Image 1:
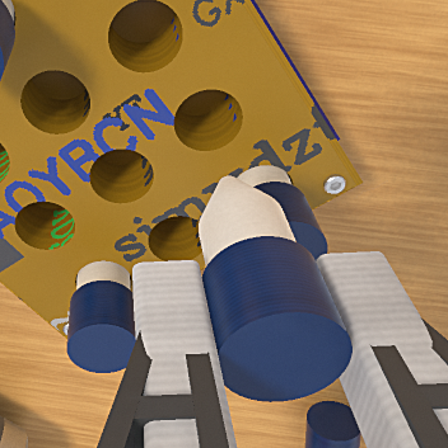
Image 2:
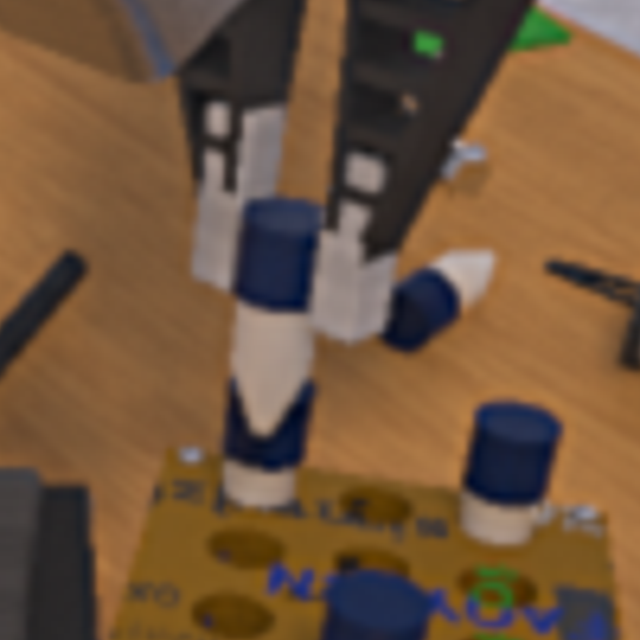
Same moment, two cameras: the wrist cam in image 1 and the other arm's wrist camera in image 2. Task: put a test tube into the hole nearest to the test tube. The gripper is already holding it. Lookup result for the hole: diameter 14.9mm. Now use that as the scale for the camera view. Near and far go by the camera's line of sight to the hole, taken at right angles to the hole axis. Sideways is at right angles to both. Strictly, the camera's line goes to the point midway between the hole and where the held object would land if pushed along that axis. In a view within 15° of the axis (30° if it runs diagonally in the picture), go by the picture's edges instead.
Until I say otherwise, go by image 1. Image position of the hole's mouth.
x=208, y=121

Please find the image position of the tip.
x=228, y=183

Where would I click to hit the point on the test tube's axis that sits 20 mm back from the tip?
x=250, y=254

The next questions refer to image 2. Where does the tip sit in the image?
x=261, y=429

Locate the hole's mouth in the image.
x=246, y=548

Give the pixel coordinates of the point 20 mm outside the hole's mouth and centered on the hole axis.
x=259, y=454

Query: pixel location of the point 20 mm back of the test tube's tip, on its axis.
x=275, y=327

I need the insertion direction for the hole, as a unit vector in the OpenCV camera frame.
[-0.09, 0.85, 0.52]

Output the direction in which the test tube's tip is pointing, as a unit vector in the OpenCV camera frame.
[-0.08, 0.85, 0.52]

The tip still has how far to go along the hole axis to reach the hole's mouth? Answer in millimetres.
25.2 mm

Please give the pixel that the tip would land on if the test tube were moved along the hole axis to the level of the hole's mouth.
x=245, y=548

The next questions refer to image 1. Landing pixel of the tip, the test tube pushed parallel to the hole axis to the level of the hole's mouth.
x=208, y=120
